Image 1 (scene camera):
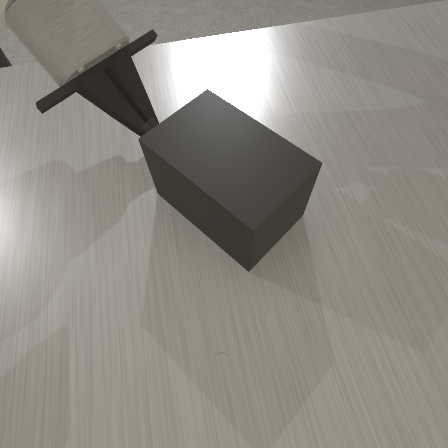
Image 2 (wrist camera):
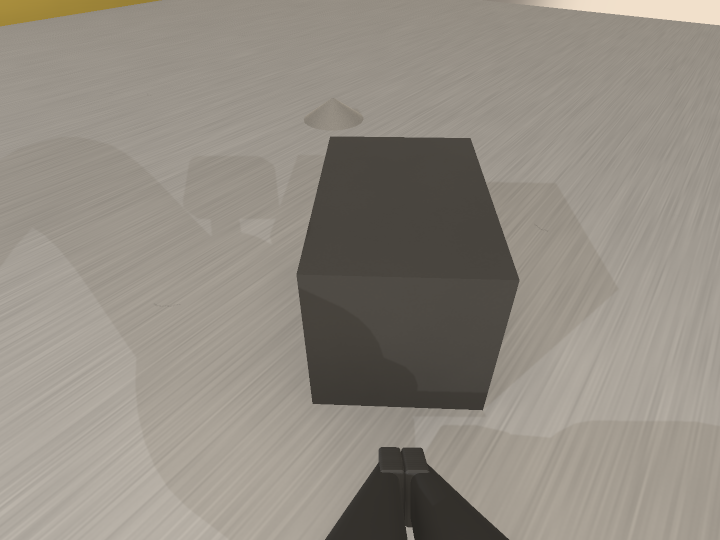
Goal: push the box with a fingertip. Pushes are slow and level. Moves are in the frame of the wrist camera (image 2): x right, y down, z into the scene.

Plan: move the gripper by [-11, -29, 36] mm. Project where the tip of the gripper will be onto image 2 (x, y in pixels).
[360, 349]

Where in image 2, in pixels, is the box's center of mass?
[398, 259]

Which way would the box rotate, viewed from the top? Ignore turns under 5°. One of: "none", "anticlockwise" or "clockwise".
clockwise
